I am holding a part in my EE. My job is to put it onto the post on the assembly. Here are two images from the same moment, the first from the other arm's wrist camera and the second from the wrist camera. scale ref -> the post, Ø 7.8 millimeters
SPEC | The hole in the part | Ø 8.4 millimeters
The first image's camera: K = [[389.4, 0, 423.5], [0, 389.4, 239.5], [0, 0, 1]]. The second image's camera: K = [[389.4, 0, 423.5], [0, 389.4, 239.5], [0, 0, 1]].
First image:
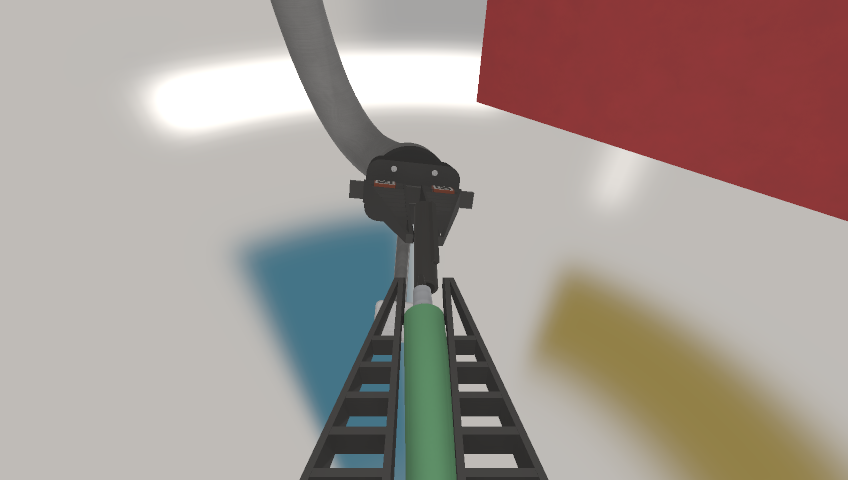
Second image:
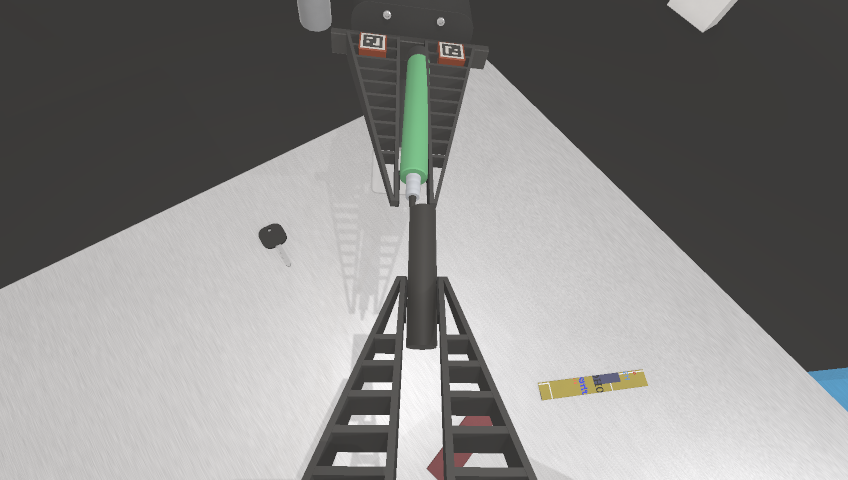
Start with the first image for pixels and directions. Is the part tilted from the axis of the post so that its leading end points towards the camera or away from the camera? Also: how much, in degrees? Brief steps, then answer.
Leading end at [426, 288]
50 mm back along its center line: [424, 217]
If it were straight, that would be at [421, 225]
The difference has a component of 8.1 px towards the camera
At about 1.45 px/mm, that's 8.1 / 1.45 = 5.6 mm
Its tail end leans asin(5.6 / 50) = 6° that way, so its leading end points away from the camera
Final answer: 6° away
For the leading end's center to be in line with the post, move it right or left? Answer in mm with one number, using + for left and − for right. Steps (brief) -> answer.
Leading end at [426, 288], post at [421, 276]
Gap along the axis ≈ 12.5 mm
Pushed straight on, it lands at [427, 308]
Its miss has a component of 4.4 px right
Scale that way ≈ 2.35 px/mm
Offset = 4.4 / 2.35 = 1.9 mm
Final answer: 1.9
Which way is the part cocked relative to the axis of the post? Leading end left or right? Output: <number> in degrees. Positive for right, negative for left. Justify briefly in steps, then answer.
Leading end at [426, 288]
50 mm back along its center line: [424, 217]
If it were straight, that would be at [421, 225]
The difference has a component of 3.3 px right
At about 1.78 px/mm, that's 3.3 / 1.78 = 1.9 mm
Its tail end leans asin(1.9 / 50) = 2° that way, so its leading end points left
Final answer: -2
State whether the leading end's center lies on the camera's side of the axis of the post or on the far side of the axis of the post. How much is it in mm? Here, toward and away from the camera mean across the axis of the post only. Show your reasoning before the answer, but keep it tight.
Leading end at [426, 288], post at [421, 276]
Gap along the axis ≈ 12.5 mm
Pushed straight on, it lands at [427, 308]
Its miss has a component of 32.7 px away from the camera
Scale that way ≈ 1.65 px/mm
Offset = 32.7 / 1.65 = 19.8 mm
Final answer: 19.8 mm to the far side
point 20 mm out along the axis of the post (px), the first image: [419, 245]
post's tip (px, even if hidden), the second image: [411, 211]
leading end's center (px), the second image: [422, 209]
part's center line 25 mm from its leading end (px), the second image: [422, 264]
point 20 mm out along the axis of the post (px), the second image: [410, 246]
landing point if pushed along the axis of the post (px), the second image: [423, 186]
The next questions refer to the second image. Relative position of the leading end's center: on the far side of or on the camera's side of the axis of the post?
camera's side
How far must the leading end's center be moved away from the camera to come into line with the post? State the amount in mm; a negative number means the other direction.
19.3
